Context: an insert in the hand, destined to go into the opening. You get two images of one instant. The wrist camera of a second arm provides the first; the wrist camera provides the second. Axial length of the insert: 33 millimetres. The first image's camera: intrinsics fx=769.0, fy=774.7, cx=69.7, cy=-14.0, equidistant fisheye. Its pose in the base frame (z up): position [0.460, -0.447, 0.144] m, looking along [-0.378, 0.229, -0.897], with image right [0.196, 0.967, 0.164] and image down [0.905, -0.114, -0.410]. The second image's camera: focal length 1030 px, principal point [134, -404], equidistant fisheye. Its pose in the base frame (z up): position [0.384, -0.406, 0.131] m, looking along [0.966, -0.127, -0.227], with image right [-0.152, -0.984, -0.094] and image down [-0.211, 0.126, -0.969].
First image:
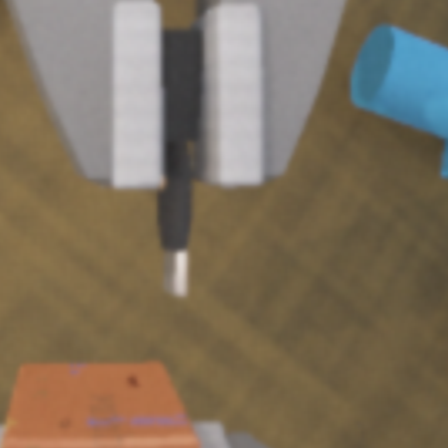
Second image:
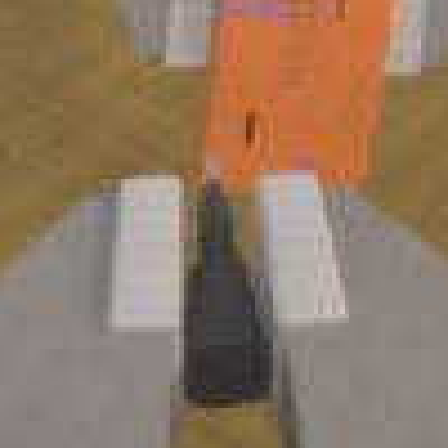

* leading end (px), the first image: [173, 292]
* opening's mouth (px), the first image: [132, 380]
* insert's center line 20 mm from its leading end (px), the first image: [174, 132]
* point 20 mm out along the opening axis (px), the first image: [133, 227]
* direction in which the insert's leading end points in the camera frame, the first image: [-0.01, 0.98, -0.20]
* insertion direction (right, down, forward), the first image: [0.00, 0.97, -0.23]
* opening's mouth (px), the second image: [250, 128]
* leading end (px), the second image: [213, 171]
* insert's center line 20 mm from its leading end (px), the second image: [220, 285]
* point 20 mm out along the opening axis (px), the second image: [264, 228]
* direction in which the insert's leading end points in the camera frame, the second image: [0.04, -0.01, 1.00]
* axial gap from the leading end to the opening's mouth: 12 mm
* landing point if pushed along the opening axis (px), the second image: [209, 116]
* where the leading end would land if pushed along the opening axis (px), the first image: [172, 382]
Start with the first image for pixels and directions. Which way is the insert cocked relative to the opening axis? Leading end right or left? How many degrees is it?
left, 1°
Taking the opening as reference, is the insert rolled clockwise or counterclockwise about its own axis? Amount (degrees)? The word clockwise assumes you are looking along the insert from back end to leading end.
Hard to tell from this view: somewhere between 4° clockwise and 24° counterclockwise. A closer look or another angle would help.
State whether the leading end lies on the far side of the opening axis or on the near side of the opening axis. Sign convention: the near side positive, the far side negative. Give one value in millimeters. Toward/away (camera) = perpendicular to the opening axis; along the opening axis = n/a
1
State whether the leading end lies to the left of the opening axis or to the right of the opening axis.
right
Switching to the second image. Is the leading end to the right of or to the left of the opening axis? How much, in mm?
left, 5 mm
